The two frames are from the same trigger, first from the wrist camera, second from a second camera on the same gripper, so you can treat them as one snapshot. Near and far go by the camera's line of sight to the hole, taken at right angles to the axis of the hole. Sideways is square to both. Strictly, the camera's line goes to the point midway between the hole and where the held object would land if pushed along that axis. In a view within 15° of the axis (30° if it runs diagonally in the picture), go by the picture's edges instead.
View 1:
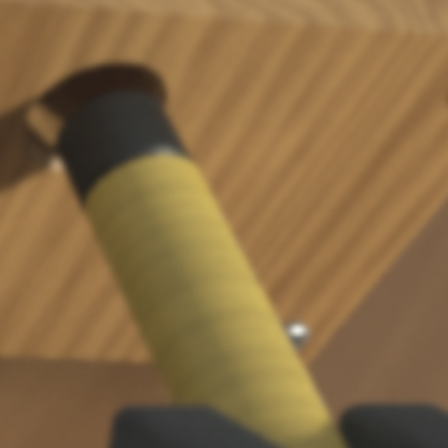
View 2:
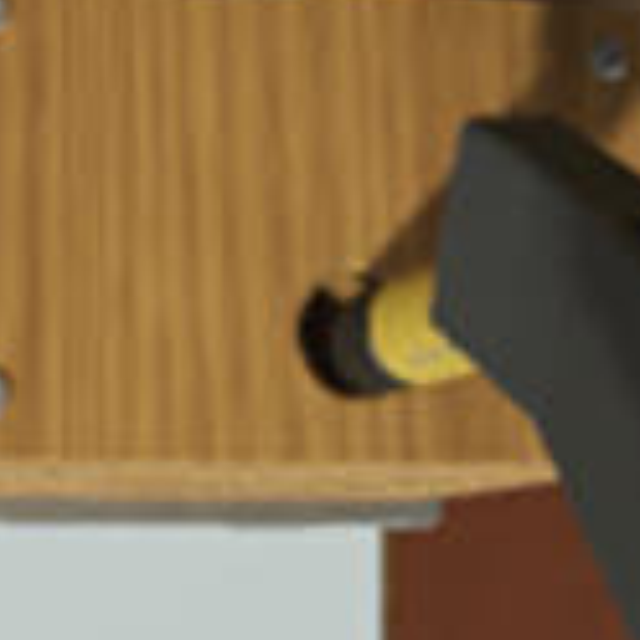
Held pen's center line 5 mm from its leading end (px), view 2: (399, 334)
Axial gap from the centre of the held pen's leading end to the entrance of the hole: 2.6 mm
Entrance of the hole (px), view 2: (359, 330)
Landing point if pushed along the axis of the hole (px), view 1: (96, 106)

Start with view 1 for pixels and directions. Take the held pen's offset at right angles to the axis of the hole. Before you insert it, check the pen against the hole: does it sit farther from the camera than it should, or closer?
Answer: Closer
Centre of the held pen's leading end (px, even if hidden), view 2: (375, 342)
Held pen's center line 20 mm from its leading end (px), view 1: (186, 285)
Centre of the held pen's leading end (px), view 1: (106, 124)
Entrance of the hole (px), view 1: (93, 117)
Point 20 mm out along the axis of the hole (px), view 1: (173, 273)
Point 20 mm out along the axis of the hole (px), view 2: (458, 297)
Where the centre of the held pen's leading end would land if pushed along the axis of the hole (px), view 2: (363, 345)
